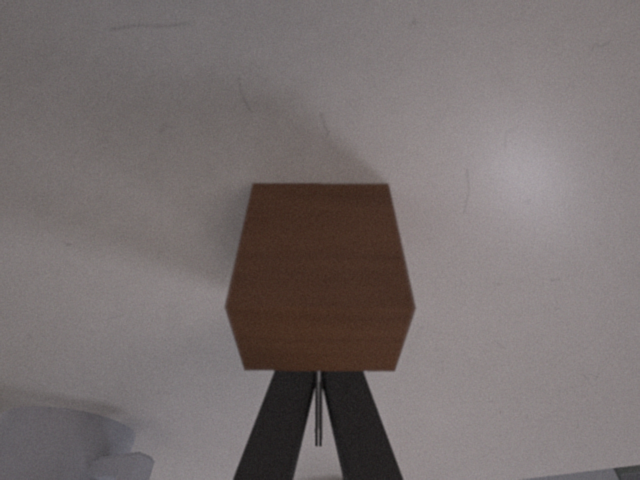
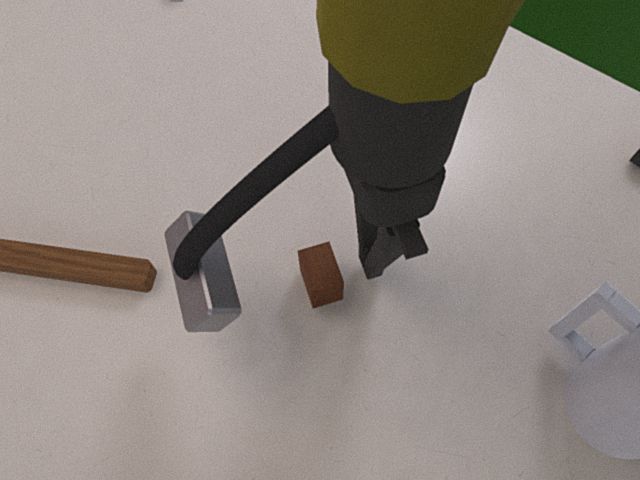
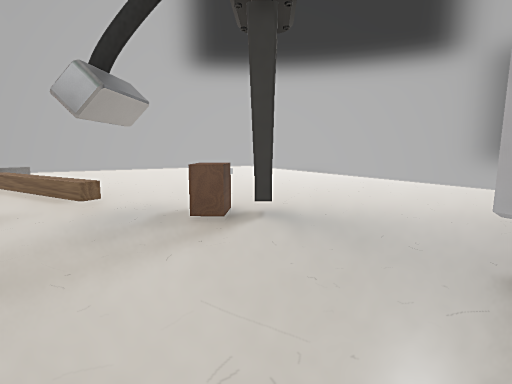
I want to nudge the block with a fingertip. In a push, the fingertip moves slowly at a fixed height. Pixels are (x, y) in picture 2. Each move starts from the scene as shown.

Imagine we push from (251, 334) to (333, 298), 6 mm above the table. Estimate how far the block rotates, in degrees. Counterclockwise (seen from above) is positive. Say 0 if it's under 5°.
26

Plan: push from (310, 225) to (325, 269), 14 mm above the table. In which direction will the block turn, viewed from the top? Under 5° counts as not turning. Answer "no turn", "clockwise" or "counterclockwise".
clockwise

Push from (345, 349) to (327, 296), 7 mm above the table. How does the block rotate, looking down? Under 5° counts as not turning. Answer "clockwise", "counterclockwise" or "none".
none

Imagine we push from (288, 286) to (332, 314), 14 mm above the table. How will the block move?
It slides, and turns counterclockwise by about 30° (seen from above).

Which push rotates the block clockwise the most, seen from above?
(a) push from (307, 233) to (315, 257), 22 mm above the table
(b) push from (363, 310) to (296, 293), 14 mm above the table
(b)
